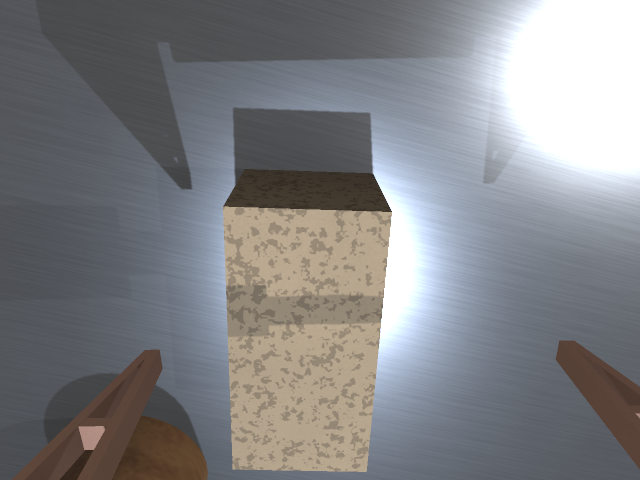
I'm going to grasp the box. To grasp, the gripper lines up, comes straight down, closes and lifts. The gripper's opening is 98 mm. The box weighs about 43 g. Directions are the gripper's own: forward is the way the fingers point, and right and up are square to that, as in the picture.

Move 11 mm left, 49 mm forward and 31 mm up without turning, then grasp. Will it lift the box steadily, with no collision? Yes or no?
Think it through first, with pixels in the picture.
Open fingertips: (157, 185) and (464, 179)
Their height above the table: 13 mm
Way in: clear.
The fingers overlap it by 30 mm from their tips.
Width at the pads: 44 mm
Once gripped, the pads press on it head-on.
Weight: about 43 g
Center of mass: (304, 317), 45 mm horizontally from the middle of where it's gripped
The pads can hold that.
Answer: Yes

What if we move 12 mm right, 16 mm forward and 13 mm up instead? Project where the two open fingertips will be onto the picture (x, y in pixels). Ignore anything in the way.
(218, 282) and (583, 274)

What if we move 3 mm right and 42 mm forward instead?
(208, 283) and (506, 276)

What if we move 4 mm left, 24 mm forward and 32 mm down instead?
(184, 397) and (491, 390)

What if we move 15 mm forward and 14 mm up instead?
(169, 280) and (540, 272)
